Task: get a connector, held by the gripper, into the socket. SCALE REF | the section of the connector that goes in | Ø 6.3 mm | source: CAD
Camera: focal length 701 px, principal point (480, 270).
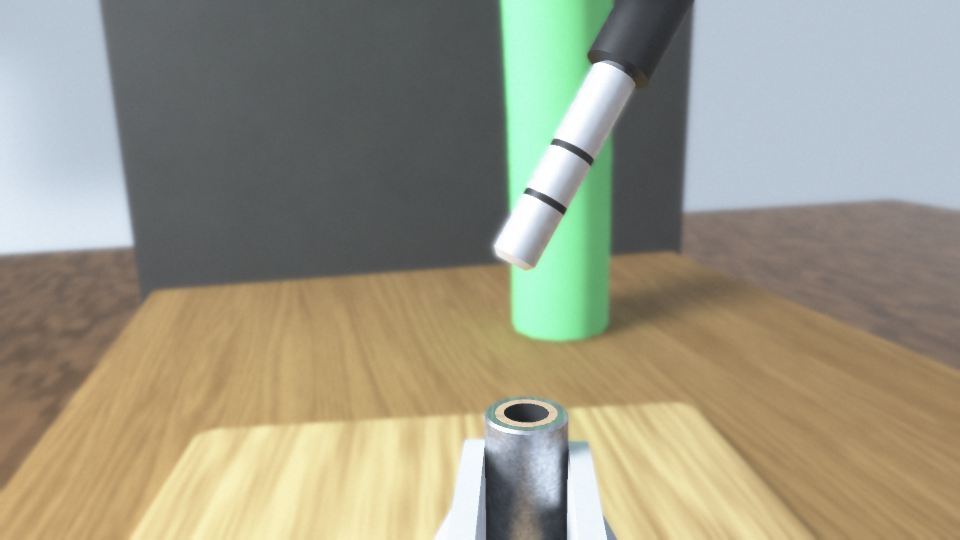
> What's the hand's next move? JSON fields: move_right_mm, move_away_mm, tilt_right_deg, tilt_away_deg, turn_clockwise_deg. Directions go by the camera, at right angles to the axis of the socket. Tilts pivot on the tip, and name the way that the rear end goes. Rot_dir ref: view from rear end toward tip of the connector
{"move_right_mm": 2.1, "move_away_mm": 1.5, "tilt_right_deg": -29, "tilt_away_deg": -15, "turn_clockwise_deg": 0}
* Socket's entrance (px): (526, 412)
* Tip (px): (511, 263)
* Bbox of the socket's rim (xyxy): [503, 403, 548, 422]
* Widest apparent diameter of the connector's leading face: 32 px
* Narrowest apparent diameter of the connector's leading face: 1 px
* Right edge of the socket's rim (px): (548, 413)
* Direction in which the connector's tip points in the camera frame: [-0.48, 0.88, 0.00]
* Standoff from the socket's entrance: 22.6 mm
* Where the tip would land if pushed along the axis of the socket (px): (511, 417)
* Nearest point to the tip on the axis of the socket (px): (526, 261)
